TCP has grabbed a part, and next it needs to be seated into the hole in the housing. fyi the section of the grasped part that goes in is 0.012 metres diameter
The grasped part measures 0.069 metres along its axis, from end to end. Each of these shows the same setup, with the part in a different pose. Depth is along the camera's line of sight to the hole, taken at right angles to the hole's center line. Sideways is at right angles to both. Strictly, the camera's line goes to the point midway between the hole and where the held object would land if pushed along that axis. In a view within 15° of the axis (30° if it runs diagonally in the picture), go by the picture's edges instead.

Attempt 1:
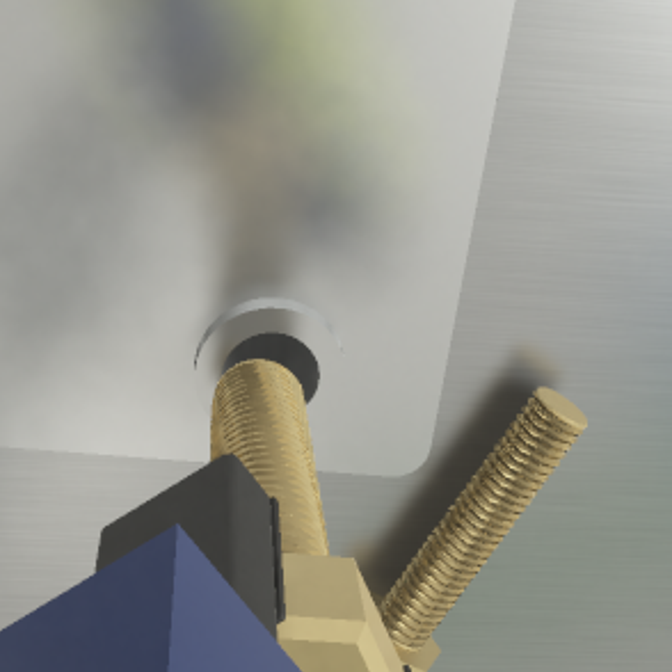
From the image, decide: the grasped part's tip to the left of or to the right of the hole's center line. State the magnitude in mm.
2 mm left
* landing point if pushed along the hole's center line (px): [257, 387]

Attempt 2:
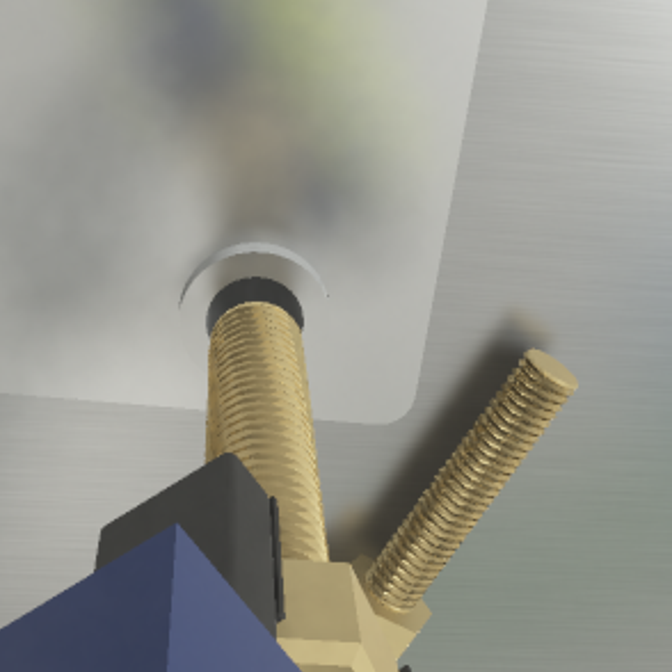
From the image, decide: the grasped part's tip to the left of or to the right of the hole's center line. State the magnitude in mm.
0 mm
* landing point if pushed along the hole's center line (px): [254, 321]

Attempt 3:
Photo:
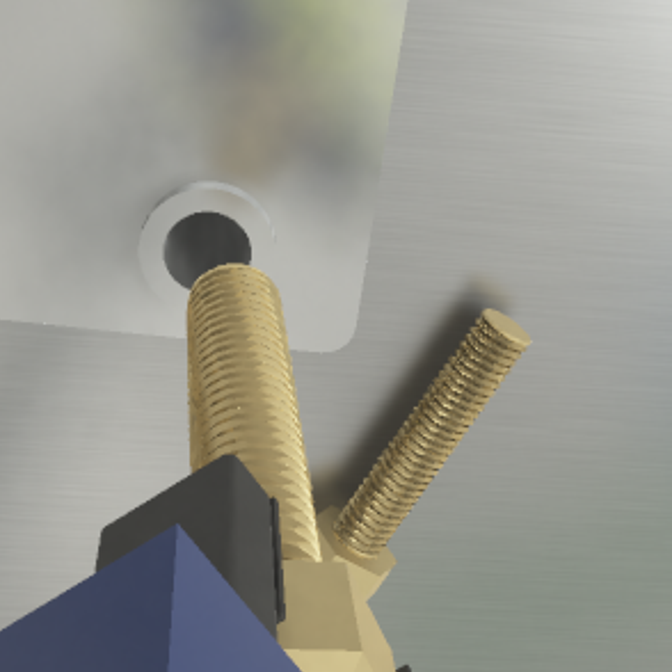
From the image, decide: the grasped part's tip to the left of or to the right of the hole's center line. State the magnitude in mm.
4 mm right
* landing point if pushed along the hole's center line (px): [237, 229]

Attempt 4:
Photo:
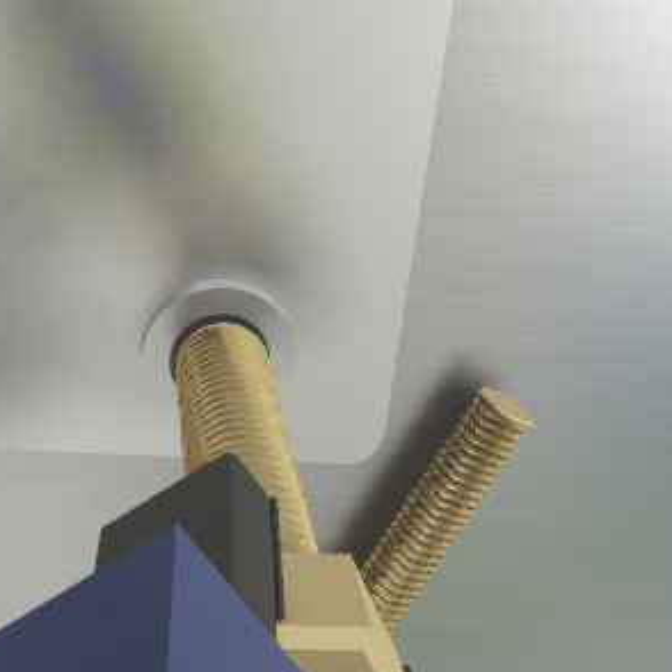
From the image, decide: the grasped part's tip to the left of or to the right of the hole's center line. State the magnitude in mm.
0 mm
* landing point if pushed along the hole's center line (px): [221, 363]

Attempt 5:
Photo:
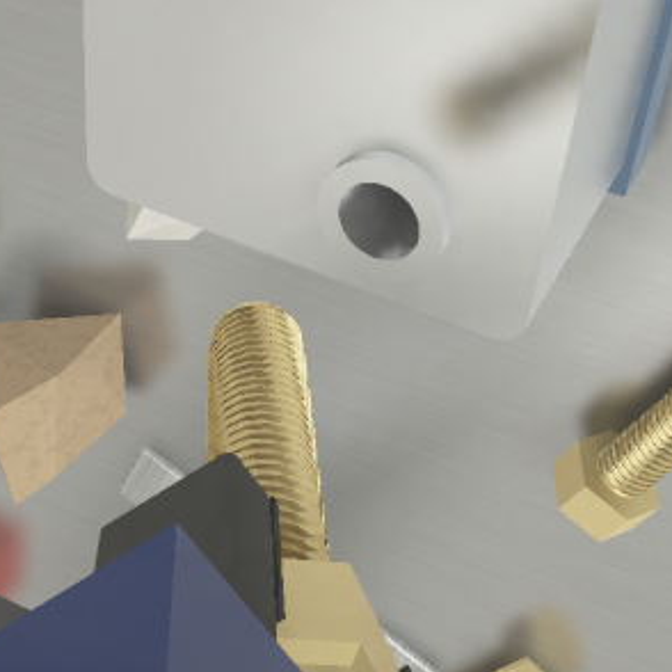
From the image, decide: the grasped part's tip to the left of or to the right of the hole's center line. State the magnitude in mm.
2 mm left
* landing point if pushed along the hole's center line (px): [359, 224]

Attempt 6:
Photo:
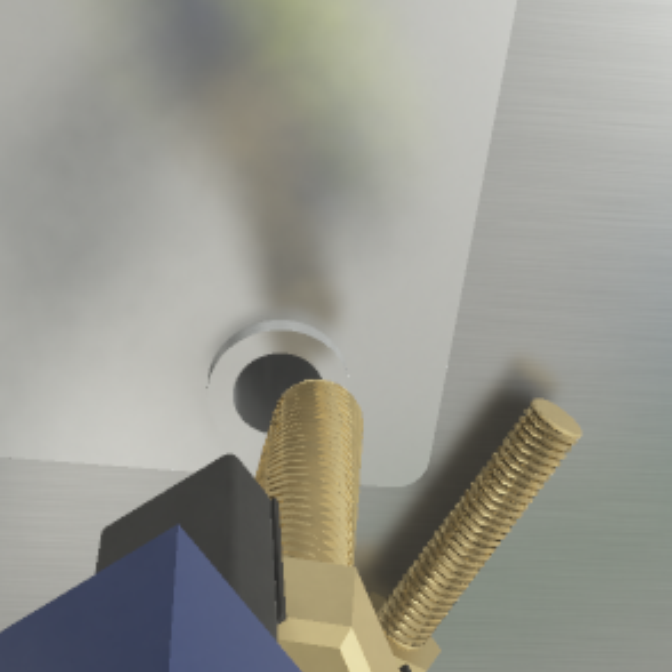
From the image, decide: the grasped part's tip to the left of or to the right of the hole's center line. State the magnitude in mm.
5 mm right
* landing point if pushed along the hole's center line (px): [311, 374]

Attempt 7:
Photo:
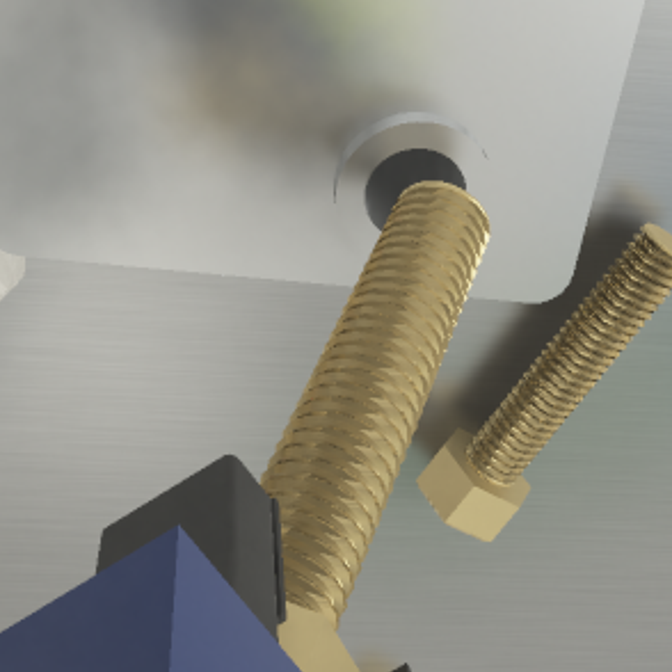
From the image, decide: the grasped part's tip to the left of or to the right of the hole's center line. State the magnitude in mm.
2 mm right
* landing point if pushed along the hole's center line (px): [431, 185]

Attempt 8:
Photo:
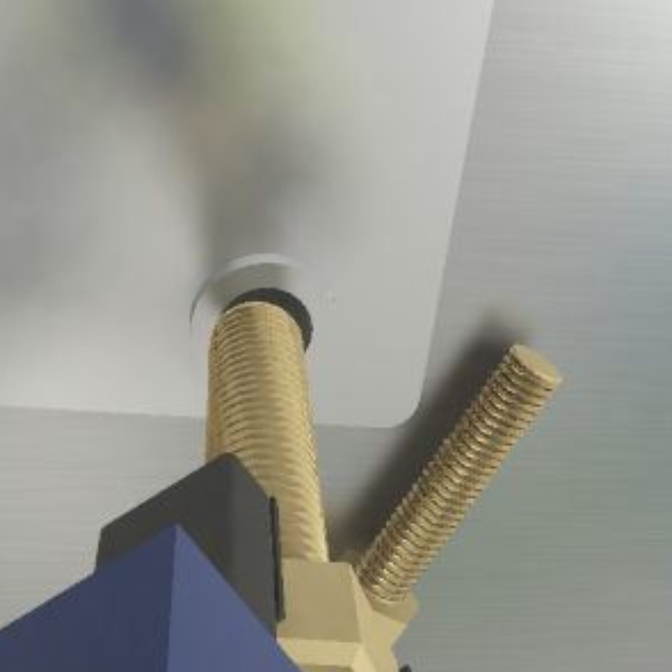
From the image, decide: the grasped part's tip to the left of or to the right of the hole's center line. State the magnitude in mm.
1 mm left
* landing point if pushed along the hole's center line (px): [251, 314]
